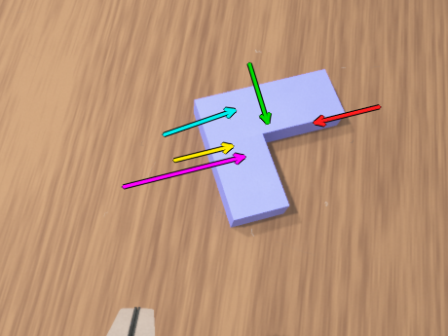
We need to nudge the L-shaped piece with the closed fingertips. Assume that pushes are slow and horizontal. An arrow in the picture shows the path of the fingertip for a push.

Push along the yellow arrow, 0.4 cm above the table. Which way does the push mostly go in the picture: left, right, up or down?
right

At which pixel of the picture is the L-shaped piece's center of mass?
(260, 135)

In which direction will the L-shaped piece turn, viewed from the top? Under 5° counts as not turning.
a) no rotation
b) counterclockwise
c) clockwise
a
